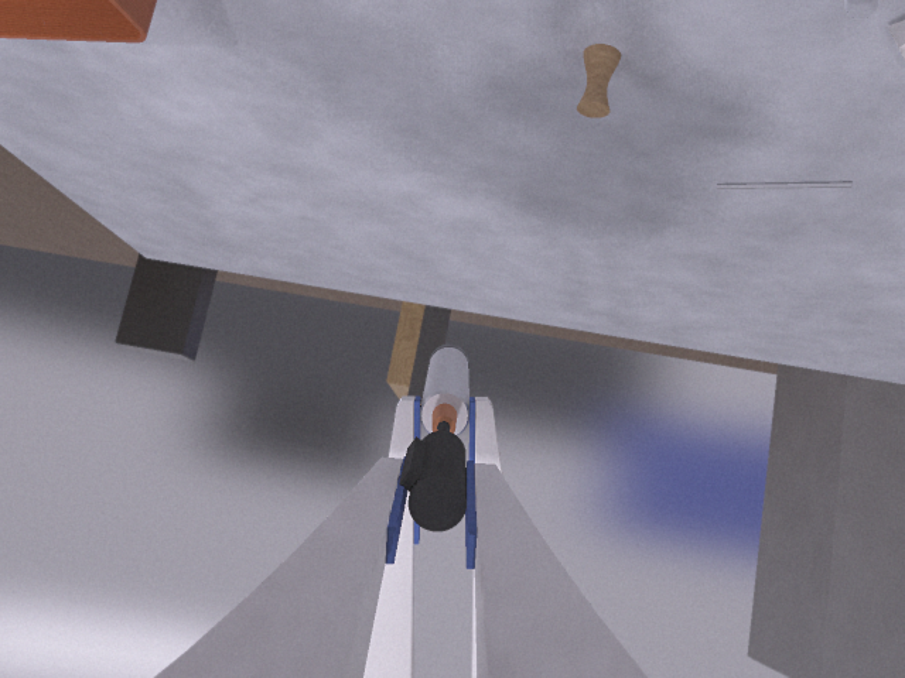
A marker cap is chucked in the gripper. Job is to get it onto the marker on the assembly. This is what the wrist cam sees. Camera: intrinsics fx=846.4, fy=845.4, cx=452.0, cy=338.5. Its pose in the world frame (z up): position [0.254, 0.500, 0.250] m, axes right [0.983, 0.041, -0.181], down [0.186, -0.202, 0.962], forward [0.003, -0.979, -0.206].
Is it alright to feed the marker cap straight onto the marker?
Yes. It's lined up and straight, so guide it straight on.
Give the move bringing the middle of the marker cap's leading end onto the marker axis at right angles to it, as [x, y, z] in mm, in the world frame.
[0.0, 0.0, 0.0]
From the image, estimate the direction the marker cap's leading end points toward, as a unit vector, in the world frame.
[-0.01, -0.94, -0.35]
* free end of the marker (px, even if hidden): (443, 436)
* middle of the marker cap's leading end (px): (441, 453)
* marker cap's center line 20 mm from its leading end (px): (439, 482)
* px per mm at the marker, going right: 4.2
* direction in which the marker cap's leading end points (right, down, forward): [0.01, -0.15, 0.99]
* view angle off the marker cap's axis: 16°
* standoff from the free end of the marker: 14 mm
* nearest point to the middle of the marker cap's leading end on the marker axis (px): (441, 453)
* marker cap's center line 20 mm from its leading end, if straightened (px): (439, 483)
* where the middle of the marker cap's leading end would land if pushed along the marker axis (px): (443, 436)
